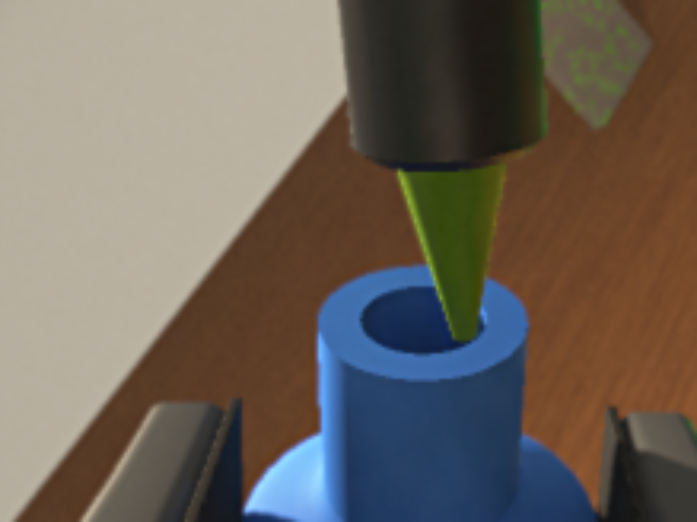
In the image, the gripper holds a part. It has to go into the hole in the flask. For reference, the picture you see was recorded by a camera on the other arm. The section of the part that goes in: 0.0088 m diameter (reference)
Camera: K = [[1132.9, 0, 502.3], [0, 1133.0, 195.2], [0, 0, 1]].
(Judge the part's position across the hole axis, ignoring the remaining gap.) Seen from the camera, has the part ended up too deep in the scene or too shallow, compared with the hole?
Too shallow
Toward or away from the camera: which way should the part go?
Away from the camera
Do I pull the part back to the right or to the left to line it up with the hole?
left
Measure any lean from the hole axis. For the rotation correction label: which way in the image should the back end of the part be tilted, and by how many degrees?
Right, 5°
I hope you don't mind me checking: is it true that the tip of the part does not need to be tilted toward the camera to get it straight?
Yes
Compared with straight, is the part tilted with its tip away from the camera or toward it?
It's tilted with its tip toward the camera.
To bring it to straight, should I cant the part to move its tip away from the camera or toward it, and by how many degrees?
Tip away from the camera, 9°
